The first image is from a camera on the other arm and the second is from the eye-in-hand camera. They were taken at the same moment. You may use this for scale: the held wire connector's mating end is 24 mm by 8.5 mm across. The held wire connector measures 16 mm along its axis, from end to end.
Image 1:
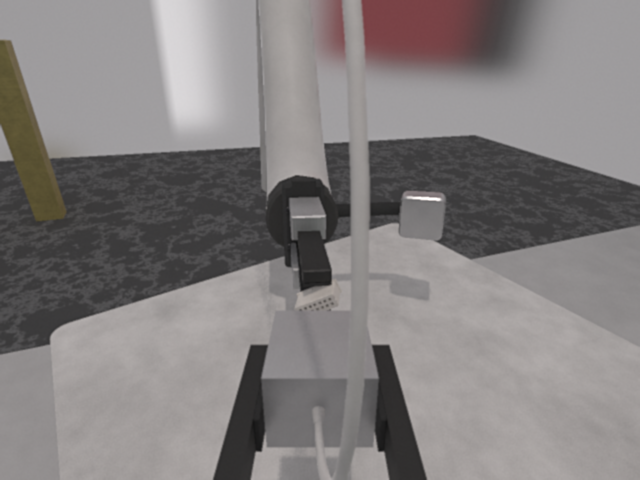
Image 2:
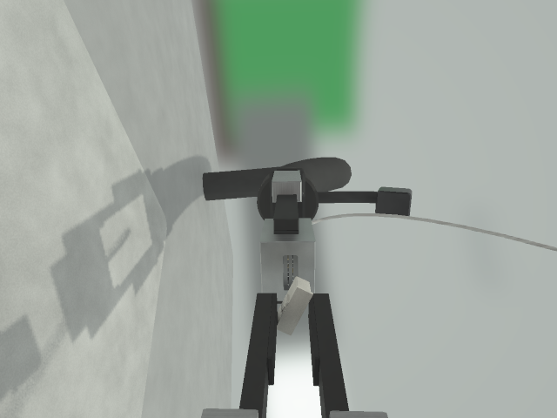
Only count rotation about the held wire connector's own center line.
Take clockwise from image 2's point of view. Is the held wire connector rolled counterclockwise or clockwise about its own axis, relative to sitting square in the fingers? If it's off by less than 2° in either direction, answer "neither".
Clockwise
